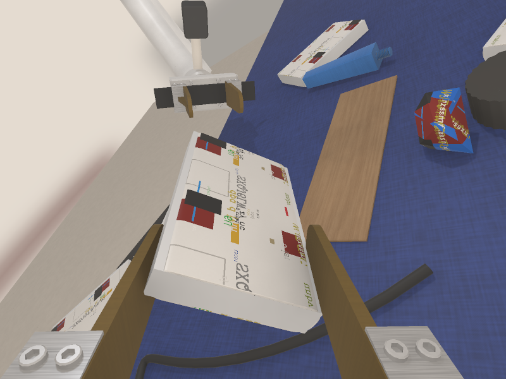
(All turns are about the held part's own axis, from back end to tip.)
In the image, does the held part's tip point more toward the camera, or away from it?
Away

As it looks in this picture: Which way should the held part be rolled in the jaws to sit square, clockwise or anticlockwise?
Anticlockwise

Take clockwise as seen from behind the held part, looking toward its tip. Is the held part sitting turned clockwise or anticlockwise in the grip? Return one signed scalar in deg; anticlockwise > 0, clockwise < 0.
-23

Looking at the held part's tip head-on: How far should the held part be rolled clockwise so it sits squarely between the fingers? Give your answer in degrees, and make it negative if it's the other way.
23
